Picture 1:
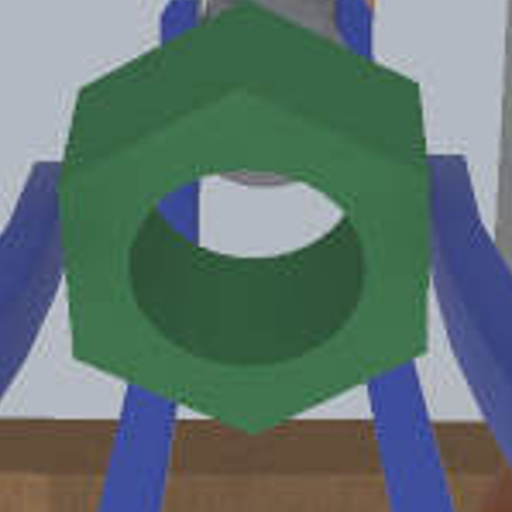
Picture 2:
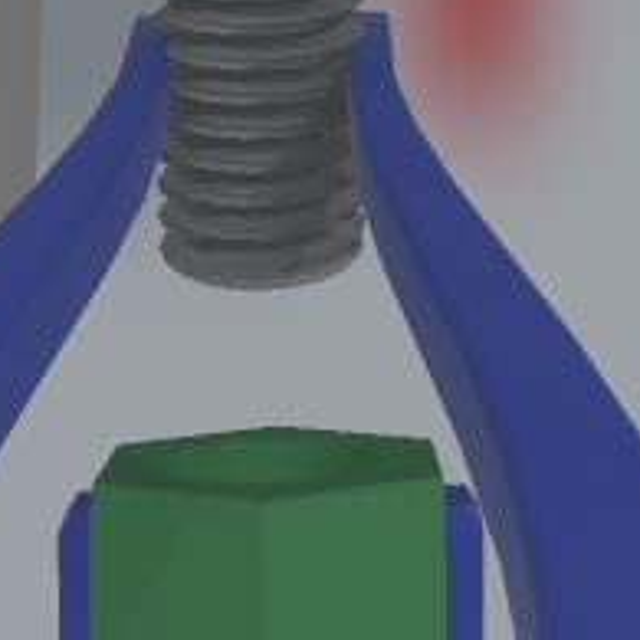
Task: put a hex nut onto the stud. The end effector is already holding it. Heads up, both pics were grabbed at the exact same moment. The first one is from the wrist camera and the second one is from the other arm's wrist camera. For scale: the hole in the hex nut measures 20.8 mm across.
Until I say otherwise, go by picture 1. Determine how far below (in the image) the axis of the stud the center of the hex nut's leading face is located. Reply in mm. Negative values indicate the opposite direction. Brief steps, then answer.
Leading end at [252, 168], stud at [263, 102]
Gap along the axis ≈ 20.2 mm
Pushed straight on, it lands at [259, 123]
Its miss has a component of 21.2 px down in the image
Scale that way ≈ 9.11 px/mm
Offset = 21.2 / 9.11 = 2.3 mm
Answer: 2.3
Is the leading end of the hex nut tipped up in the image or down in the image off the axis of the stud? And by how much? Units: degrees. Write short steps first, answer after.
Leading end at [252, 168]
10 mm back along its center line: [249, 226]
If it were straight, that would be at [248, 194]
The difference has a component of 33.2 px down in the image
At about 10.64 px/mm, that's 33.2 / 10.64 = 3.1 mm
Its rear end leans asin(3.1 / 10) = 18° that way, so its leading end points up in the image
Answer: up, 18 degrees
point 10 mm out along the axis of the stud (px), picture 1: [260, 122]
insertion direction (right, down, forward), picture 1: [-0.01, -0.15, 0.99]
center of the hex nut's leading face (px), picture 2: [271, 459]
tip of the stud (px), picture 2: [263, 250]
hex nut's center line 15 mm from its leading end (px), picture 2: [272, 623]
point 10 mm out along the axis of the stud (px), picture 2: [265, 349]
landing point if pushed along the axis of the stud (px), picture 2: [268, 260]
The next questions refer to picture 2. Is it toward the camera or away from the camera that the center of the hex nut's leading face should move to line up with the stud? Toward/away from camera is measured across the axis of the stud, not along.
away
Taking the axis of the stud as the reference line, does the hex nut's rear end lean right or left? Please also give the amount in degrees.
left, 1 degree
